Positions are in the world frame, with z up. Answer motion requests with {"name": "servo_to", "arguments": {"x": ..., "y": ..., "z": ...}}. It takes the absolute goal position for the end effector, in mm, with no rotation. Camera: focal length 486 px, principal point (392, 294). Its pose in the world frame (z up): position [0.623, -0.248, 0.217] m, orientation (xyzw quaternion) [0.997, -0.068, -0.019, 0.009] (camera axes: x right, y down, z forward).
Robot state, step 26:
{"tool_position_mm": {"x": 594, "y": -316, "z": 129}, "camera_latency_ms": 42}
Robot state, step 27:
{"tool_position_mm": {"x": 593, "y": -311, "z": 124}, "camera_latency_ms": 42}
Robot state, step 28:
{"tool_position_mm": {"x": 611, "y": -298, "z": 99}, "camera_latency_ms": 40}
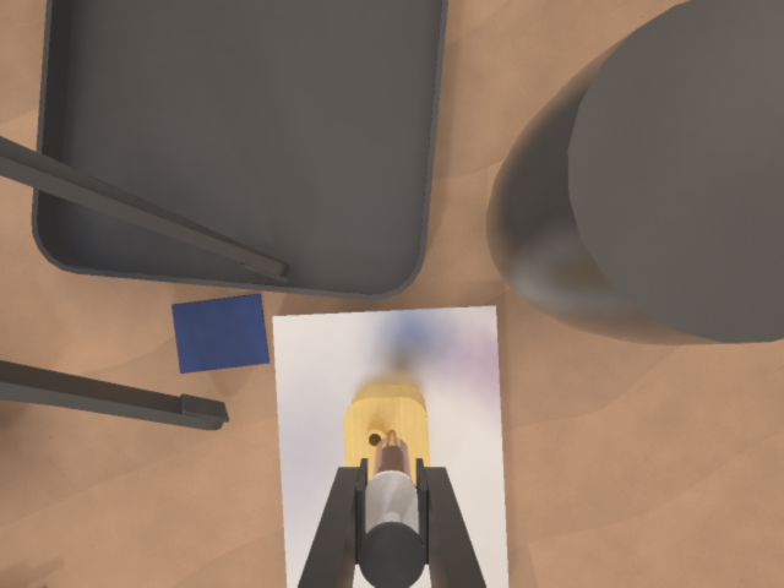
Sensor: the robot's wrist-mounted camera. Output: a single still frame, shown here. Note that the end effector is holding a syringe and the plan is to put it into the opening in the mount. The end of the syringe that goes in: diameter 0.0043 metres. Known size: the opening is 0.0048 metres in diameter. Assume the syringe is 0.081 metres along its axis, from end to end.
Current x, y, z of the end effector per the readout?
{"x": 611, "y": -298, "z": 99}

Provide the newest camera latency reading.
40 ms

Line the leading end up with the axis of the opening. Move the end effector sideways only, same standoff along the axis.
{"name": "servo_to", "arguments": {"x": 604, "y": -301, "z": 99}}

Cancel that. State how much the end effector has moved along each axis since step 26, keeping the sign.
{"x": 17, "y": 18, "z": -30}

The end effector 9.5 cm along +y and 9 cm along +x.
{"name": "servo_to", "arguments": {"x": 701, "y": -203, "z": 99}}
